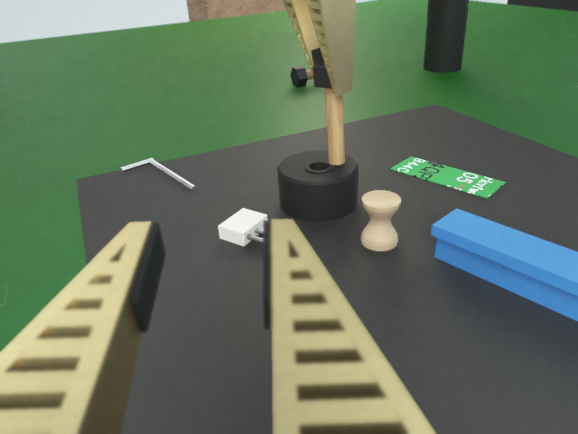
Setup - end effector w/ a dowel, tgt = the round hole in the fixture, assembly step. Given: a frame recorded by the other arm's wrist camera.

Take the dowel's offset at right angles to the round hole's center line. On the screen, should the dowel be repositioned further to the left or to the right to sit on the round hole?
It should be repositioned further to the left.
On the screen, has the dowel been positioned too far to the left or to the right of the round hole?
It has been positioned too far to the right.
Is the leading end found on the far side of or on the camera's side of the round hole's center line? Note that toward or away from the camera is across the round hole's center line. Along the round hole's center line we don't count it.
far side
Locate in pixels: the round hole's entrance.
[319, 166]
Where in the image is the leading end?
[336, 161]
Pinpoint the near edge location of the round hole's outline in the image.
[319, 170]
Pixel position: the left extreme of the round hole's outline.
[309, 166]
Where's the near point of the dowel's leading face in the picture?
[336, 165]
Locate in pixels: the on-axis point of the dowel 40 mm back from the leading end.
[334, 101]
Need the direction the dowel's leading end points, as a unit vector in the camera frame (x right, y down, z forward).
[0.09, 0.87, 0.49]
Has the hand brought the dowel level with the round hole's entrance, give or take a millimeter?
yes
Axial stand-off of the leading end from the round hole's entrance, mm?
0 mm
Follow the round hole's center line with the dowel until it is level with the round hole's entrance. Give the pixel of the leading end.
[336, 162]
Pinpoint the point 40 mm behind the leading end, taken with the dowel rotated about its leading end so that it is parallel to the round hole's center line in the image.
[336, 101]
